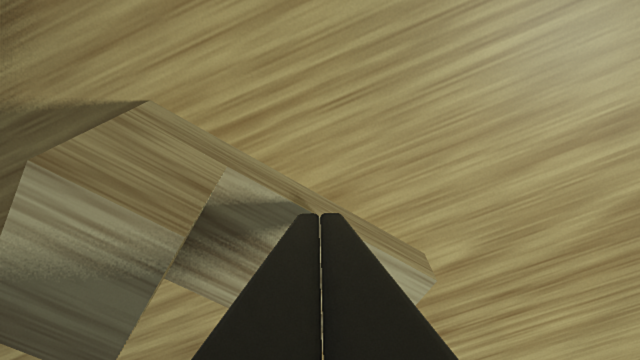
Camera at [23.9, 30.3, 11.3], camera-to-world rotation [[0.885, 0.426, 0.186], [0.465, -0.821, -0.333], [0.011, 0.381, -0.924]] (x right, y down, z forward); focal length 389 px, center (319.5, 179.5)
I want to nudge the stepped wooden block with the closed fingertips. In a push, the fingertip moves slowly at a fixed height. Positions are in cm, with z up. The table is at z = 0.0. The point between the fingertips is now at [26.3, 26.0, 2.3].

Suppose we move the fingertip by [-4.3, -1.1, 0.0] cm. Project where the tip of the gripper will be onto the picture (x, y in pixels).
[146, 186]

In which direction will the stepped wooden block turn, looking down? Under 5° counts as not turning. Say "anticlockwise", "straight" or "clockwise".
anticlockwise

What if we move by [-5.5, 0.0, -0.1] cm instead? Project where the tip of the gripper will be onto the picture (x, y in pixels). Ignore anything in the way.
[114, 124]

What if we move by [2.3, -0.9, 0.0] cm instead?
[376, 279]

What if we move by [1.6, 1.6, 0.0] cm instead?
[403, 199]

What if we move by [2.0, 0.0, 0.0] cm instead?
[384, 251]
